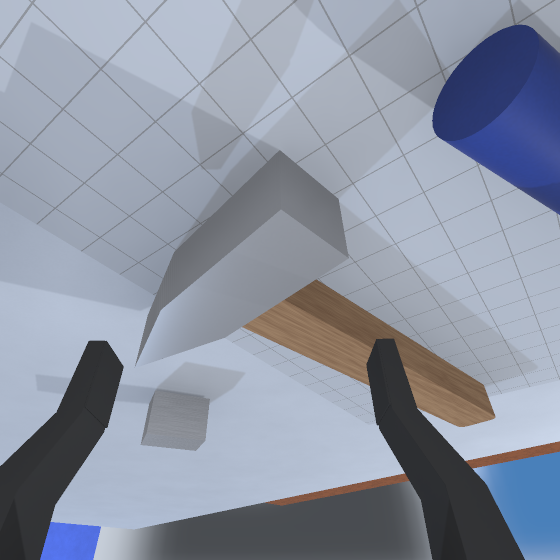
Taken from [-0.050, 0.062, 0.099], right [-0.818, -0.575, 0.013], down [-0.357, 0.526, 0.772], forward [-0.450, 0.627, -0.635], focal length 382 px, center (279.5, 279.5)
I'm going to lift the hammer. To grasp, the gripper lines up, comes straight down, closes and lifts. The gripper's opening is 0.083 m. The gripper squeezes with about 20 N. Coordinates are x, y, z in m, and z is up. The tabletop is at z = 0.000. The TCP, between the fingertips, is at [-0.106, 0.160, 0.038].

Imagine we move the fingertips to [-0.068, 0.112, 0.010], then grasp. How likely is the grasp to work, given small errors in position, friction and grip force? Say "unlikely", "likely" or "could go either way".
unlikely

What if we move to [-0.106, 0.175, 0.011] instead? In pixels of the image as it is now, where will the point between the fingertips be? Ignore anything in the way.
[227, 307]
